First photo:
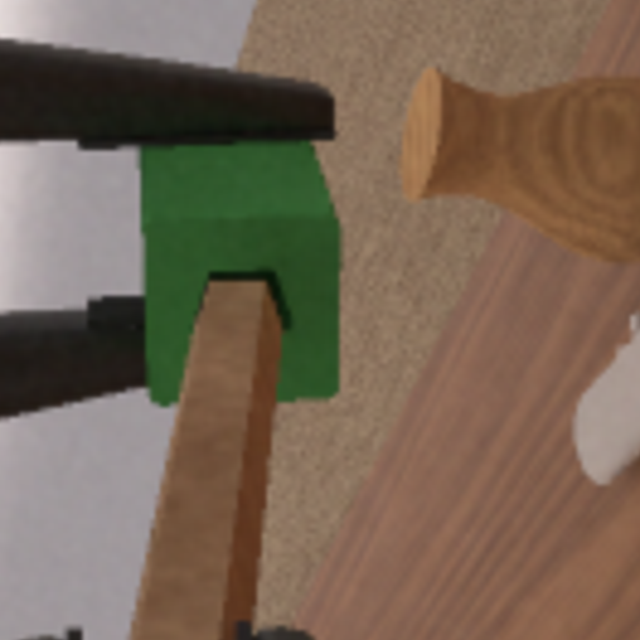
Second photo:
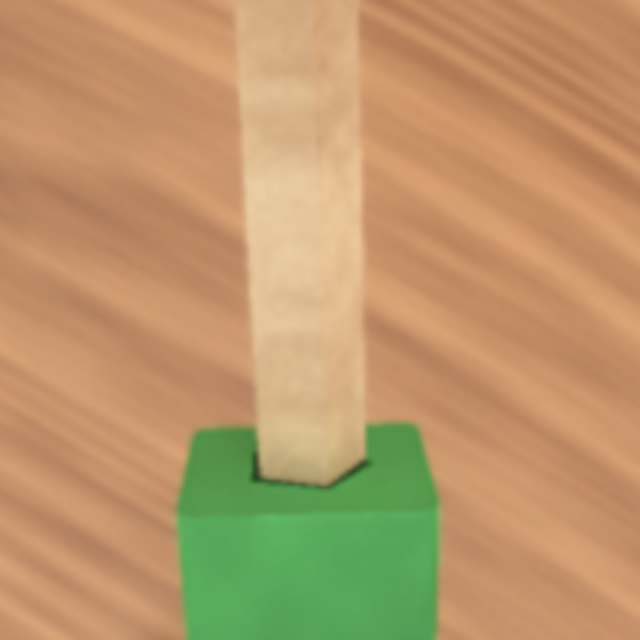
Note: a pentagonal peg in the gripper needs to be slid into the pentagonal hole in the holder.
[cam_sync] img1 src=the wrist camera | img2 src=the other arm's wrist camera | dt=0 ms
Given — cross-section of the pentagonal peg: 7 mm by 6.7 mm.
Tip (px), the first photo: [237, 316]
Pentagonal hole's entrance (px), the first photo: [242, 312]
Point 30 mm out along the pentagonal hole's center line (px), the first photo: [272, 489]
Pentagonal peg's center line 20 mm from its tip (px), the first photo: [220, 424]
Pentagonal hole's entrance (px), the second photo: [306, 464]
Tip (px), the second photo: [307, 459]
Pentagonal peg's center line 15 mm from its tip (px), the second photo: [299, 234]
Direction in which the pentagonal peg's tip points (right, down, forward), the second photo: [0.03, 0.85, 0.52]
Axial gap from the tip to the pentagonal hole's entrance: 0.6 mm
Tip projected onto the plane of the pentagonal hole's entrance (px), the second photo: [308, 467]
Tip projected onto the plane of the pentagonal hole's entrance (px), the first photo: [237, 313]
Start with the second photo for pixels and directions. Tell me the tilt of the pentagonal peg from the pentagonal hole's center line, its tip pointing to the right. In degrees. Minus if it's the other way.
1
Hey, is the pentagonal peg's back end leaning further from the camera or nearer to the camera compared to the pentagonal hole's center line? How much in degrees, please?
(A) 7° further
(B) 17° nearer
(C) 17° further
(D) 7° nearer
D
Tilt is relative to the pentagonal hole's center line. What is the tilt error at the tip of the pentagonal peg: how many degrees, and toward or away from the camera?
7° away from the camera
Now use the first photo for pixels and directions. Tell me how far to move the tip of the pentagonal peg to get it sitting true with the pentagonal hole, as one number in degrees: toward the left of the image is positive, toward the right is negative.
7°
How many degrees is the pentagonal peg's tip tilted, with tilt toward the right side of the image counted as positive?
7°
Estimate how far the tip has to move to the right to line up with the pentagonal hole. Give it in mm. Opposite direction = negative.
0.4
